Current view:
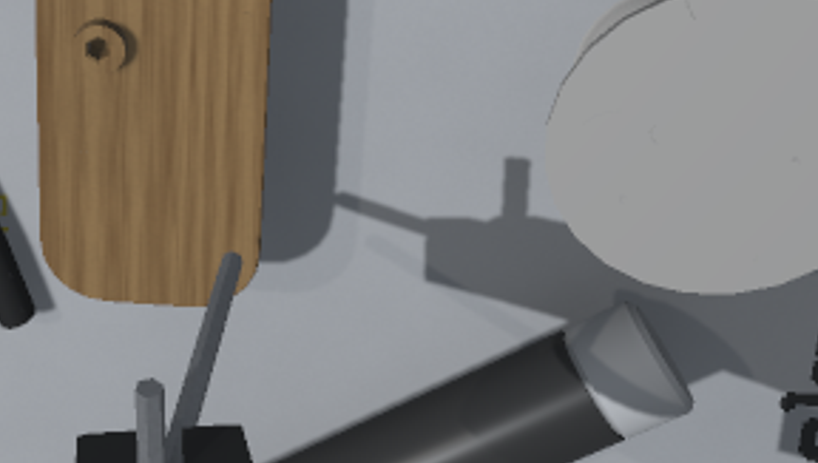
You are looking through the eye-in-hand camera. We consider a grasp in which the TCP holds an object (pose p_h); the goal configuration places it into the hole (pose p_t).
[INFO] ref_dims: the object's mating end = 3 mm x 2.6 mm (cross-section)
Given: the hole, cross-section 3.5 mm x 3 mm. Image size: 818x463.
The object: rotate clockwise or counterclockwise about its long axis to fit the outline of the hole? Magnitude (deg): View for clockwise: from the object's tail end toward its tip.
Can't tell exactly from this view: somewhere between 7 degrees clockwise and 26 degrees counterclockwise. I'd look again from closer, or from another side.

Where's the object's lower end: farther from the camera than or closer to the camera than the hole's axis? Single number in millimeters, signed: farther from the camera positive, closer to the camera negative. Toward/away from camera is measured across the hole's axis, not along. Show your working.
Tip at [233, 259], hole at [98, 50]
Gap along the axis ≈ 4.5 mm
Pushed straight in, it lands at [233, 240]
Its miss has a component of 171.2 px farther from the camera
Scale that way ≈ 6.32 px/mm
Offset = 171.2 / 6.32 = 27.1 mm
Answer: 27.1

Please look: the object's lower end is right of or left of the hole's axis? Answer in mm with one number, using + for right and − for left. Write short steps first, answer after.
Tip at [233, 259], hole at [98, 50]
Gap along the axis ≈ 4.5 mm
Pushed straight in, it lands at [233, 240]
Its miss has a component of 155.3 px right
Scale that way ≈ 7.2 px/mm
Offset = 155.3 / 7.2 = 21.6 mm
Answer: 21.6

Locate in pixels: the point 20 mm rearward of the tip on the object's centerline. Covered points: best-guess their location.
[205, 351]

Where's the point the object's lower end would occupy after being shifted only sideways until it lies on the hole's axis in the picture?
[95, 64]
